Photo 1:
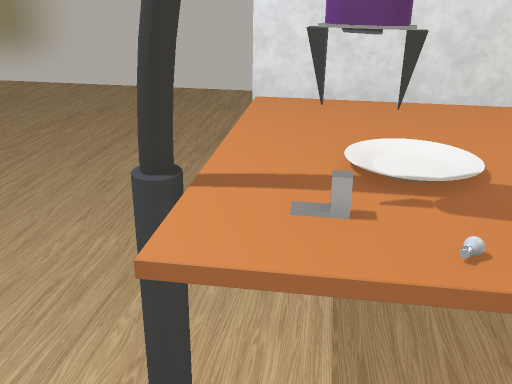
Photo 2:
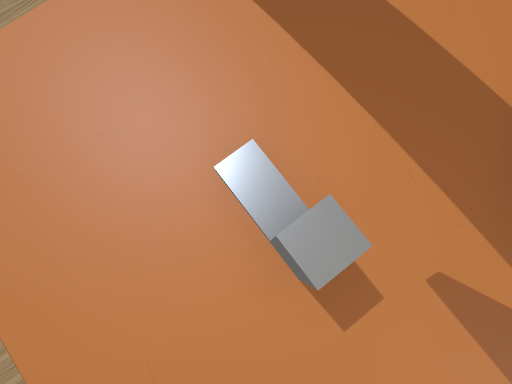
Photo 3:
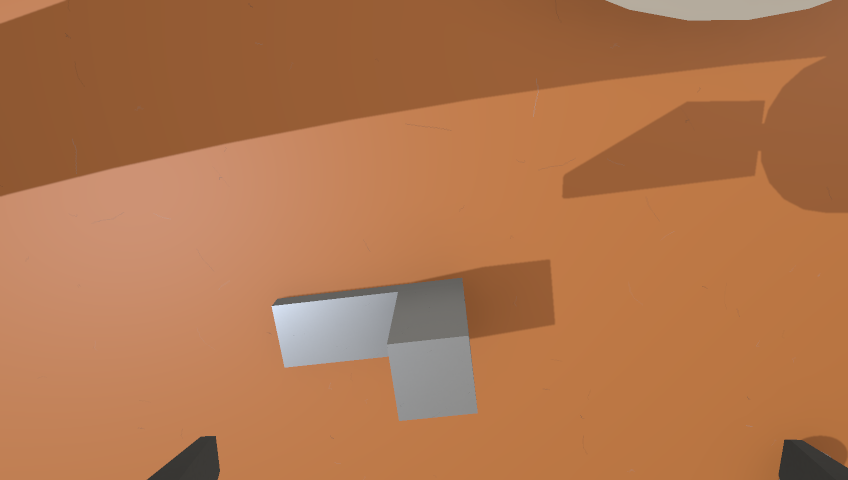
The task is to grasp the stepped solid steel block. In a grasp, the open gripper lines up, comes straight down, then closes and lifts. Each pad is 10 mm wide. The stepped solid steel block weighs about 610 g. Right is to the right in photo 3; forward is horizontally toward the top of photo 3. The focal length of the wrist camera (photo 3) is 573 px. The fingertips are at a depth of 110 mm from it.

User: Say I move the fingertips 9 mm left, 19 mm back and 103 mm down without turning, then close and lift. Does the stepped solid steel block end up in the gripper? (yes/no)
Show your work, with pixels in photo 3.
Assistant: Open fingertips: [300, 327] and [588, 327]
Their height above the table: 56 mm
Way in: clear.
The fingers overlap it by 9 mm from their tips.
Width at the pads: 29 mm
Once gripped, the pads press on it head-on.
Weight: about 610 g
Center of mass: [411, 337], 19 mm horizontally from the middle of where it's gripped
The pads can hold that.
Answer: yes

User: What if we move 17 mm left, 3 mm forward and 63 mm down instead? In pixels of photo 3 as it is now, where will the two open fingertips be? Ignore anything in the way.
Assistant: [241, 315] and [603, 315]

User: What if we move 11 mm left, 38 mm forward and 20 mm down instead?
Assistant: [186, 238] and [704, 236]

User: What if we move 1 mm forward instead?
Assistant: [217, 448] and [782, 451]
